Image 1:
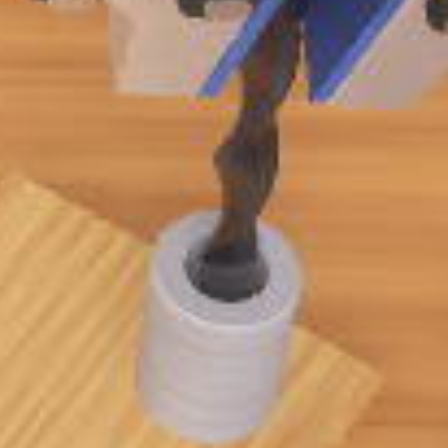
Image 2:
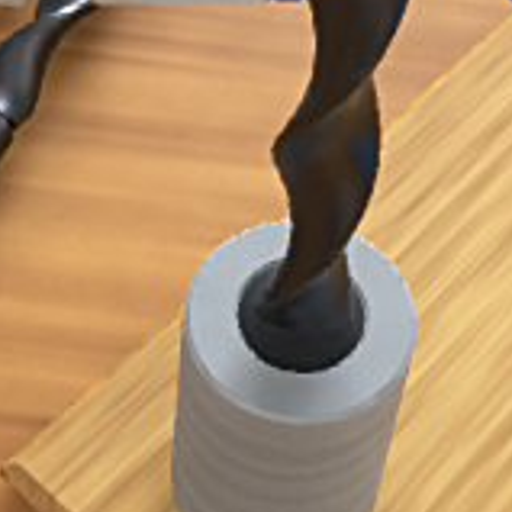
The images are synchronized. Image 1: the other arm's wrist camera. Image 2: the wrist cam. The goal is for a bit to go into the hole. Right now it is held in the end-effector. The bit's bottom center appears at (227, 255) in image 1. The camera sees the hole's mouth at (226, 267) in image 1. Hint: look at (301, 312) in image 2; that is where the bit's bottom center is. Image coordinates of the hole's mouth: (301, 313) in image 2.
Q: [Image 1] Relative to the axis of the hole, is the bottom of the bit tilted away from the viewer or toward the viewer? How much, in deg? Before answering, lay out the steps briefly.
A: Bottom at (227, 255)
30 mm back along its center line: (260, 83)
If it were straight, that would be at (258, 83)
The difference has a component of 0.5 px away from the viewer
At about 6.93 px/mm, that's 0.5 / 6.93 = 0.1 mm
Its rear end leans asin(0.1 / 30) = 0° that way
So: 0 degrees

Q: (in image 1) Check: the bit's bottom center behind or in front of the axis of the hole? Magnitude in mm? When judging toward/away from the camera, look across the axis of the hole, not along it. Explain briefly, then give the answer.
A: Image 1: bottom at (227, 255), hole at (226, 267)
Image 2: bottom at (301, 312), hole at (301, 313)
Let g be the gap along the axis, d the offset away from image 1's camera, and s the offset to the right in image 1
s ≈ -0.1 mm
In image 1 it looks 1.3 mm out along the axis: 0.62 g + 0.79 d = 1.3
In image 2 it looks 0.1 mm out along the axis: 0.56 g - 0.81 d + 0.17 s = 0.1
Solving: g = 1.2 mm, d = 0.7 mm
So: 0.7 mm behind

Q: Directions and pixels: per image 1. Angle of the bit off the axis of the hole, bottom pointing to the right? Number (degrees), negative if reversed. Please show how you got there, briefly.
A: Bottom at (227, 255)
30 mm back along its center line: (260, 83)
If it were straight, that would be at (258, 83)
The difference has a component of 1.5 px to the right
At about 9.45 px/mm, that's 1.5 / 9.45 = 0.2 mm
Its rear end leans asin(0.2 / 30) = 0° that way
So: 0

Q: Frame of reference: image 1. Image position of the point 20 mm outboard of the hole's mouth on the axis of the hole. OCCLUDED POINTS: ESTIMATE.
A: (246, 155)

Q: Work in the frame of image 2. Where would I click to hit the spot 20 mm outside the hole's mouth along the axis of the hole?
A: (330, 140)

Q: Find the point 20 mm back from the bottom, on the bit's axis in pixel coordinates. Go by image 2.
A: (328, 136)

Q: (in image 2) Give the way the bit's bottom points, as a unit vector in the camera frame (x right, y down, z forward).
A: [-0.13, 0.75, 0.65]

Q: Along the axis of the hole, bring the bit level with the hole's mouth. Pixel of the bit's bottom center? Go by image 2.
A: (299, 321)

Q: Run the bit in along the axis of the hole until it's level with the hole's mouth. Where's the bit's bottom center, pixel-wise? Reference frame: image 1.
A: (226, 262)
